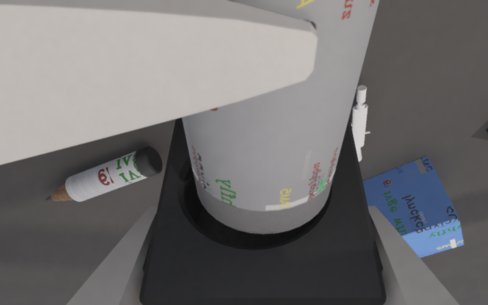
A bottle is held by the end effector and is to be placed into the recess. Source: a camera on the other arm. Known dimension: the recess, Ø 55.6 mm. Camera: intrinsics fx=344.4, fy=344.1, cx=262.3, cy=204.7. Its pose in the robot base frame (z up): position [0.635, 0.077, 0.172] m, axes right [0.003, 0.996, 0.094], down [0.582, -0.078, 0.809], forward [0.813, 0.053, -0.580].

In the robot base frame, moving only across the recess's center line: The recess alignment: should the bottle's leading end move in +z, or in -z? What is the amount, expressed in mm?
-z, 2.4 mm
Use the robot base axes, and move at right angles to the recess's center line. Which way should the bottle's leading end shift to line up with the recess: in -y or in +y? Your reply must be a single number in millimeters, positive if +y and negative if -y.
-3.0
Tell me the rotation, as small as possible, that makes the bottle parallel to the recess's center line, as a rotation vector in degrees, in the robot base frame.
[0, 4, 1]
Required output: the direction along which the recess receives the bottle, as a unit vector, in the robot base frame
[1.00, 0.00, -0.03]
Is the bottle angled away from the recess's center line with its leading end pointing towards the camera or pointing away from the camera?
towards
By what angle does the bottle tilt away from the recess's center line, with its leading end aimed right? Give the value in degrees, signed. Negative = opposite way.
-1
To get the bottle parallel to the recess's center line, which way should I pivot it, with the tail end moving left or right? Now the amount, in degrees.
left, 1°
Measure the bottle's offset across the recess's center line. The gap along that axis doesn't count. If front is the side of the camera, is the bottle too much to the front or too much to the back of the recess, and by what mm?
Too much to the front, 2.2 mm.
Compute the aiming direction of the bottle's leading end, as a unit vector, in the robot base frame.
[1.00, -0.02, 0.04]
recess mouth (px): [254, 180]
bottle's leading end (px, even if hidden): [263, 182]
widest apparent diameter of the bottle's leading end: 121 px
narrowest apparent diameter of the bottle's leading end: 90 px
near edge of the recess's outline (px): [255, 244]
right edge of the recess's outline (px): [326, 179]
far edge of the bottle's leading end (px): [262, 141]
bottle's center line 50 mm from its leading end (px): [266, 55]
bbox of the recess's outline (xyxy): [182, 130, 326, 244]
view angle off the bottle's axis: 42°
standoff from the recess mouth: 1.8 mm
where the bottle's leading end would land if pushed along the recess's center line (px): [263, 185]
